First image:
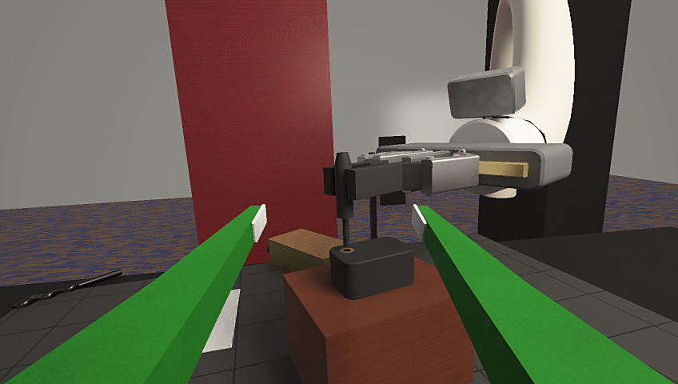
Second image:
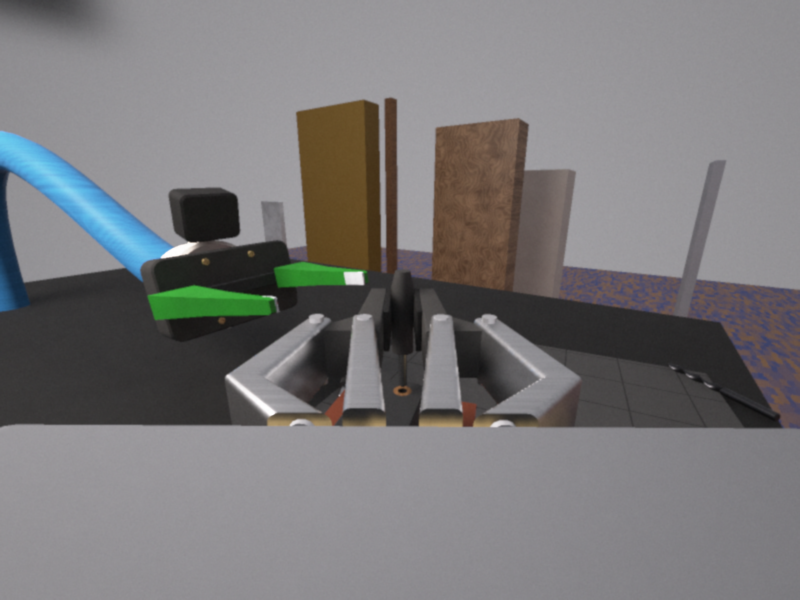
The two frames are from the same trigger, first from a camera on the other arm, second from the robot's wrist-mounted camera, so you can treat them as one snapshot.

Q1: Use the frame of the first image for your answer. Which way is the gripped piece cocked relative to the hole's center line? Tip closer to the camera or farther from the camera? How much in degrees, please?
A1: 0°

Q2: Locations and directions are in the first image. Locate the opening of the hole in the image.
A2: (346, 250)

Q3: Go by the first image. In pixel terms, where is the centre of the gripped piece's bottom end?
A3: (346, 245)

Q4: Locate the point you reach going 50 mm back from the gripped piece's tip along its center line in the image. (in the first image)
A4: (342, 161)

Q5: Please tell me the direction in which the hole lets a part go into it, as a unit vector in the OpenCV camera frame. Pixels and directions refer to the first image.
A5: [0.04, 0.98, 0.21]

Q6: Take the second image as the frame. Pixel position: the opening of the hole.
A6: (402, 390)

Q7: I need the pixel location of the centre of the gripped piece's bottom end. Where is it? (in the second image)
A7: (402, 385)

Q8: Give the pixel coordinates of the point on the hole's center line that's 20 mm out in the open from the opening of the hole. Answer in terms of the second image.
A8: (402, 352)

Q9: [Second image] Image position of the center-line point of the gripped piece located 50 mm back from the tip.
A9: (402, 282)

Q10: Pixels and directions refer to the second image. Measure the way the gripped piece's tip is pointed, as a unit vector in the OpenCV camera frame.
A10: [0.00, 0.96, 0.29]

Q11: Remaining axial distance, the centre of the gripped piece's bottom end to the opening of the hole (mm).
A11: 2.8 mm

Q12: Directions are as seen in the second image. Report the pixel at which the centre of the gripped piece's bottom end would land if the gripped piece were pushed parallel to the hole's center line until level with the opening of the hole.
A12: (402, 390)

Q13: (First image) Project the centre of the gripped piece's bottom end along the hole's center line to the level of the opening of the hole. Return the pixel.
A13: (346, 250)
